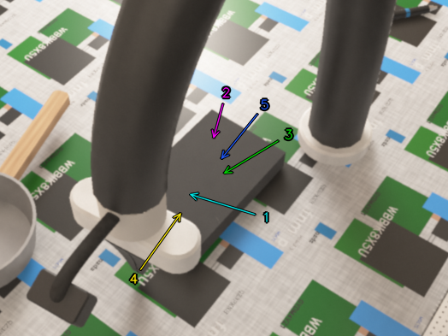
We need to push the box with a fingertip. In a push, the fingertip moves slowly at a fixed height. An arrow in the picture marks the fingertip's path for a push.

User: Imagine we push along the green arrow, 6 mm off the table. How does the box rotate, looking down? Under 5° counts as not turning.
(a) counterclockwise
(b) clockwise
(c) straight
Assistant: c
